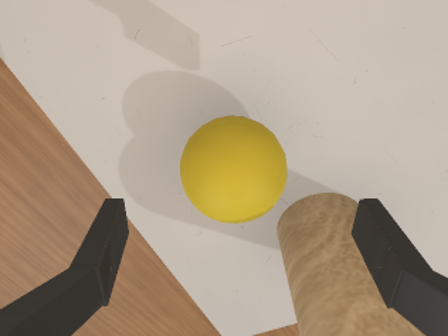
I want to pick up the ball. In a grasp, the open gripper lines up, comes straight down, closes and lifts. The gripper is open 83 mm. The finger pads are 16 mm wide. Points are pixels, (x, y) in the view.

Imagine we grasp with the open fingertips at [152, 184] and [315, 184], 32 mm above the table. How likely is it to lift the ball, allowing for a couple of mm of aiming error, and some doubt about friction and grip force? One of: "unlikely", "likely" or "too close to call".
likely
